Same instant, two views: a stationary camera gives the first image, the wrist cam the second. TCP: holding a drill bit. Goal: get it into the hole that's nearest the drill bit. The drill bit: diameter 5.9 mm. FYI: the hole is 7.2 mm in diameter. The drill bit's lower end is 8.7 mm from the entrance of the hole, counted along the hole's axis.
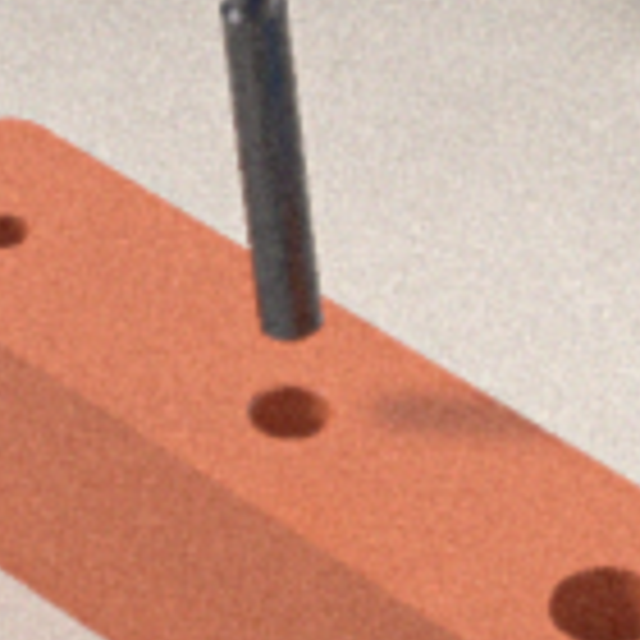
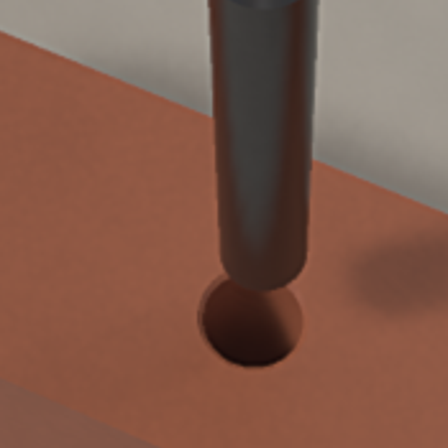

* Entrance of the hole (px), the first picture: (291, 410)
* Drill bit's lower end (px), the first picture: (291, 327)
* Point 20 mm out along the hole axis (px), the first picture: (285, 235)
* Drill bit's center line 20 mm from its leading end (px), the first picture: (269, 138)
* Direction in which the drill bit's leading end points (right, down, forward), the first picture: [0.13, 0.86, 0.49]
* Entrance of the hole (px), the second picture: (253, 317)
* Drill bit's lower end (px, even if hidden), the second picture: (263, 254)
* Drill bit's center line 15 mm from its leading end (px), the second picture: (263, 143)
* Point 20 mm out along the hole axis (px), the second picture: (284, 197)
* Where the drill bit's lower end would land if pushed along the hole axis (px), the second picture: (251, 303)
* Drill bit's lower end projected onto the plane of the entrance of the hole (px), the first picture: (294, 402)
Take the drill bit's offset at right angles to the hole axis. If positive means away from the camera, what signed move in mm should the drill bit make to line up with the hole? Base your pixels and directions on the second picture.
-1 mm
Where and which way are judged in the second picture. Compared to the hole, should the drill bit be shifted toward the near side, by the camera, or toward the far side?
Toward the near side, 1 mm.
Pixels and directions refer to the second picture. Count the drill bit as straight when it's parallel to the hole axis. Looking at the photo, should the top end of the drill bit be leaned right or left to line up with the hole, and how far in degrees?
Right, 6°
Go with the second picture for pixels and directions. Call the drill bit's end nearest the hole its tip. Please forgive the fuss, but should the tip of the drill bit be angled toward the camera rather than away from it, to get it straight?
No
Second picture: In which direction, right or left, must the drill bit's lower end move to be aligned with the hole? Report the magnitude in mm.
0 mm
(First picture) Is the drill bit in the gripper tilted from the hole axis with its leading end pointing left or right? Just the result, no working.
Right
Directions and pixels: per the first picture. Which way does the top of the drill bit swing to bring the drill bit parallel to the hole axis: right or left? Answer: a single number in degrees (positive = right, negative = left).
4
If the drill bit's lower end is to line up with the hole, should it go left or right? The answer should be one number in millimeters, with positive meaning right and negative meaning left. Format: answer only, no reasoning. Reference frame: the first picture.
0
